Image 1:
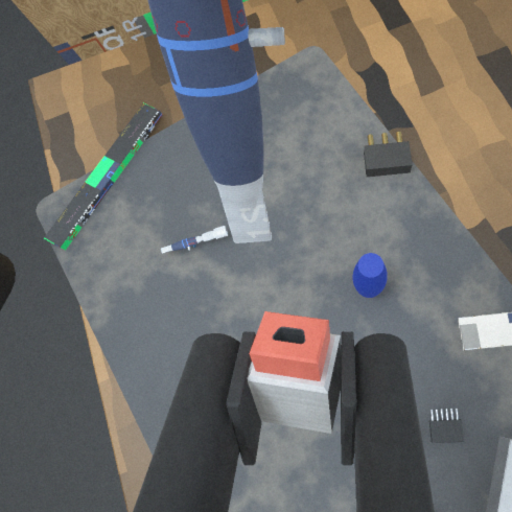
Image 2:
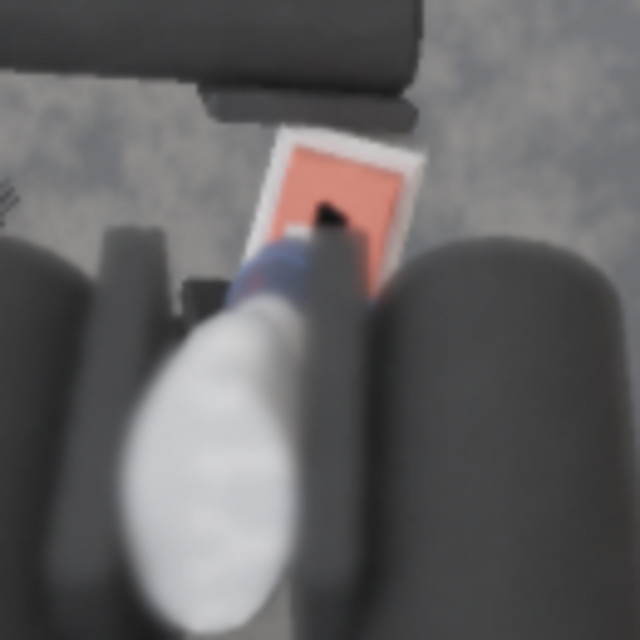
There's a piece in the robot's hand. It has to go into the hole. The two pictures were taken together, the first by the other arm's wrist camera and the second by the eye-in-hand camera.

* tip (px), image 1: [253, 236]
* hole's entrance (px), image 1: [289, 334]
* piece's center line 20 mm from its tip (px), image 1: [210, 59]
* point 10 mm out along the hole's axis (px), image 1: [281, 294]
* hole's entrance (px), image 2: [326, 239]
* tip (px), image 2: [304, 259]
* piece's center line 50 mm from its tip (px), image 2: [221, 473]
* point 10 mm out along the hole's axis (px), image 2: [319, 260]
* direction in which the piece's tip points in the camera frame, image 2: [0.01, 0.00, 1.00]
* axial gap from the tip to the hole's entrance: 22 mm
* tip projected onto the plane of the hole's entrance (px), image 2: [321, 214]
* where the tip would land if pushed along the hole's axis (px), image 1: [278, 337]
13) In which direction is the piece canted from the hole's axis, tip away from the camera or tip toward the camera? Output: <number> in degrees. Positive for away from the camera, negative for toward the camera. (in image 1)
0
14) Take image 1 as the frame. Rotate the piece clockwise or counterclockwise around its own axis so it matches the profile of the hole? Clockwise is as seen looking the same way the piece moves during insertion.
clockwise
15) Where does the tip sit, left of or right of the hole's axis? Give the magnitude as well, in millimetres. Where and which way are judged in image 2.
0 mm
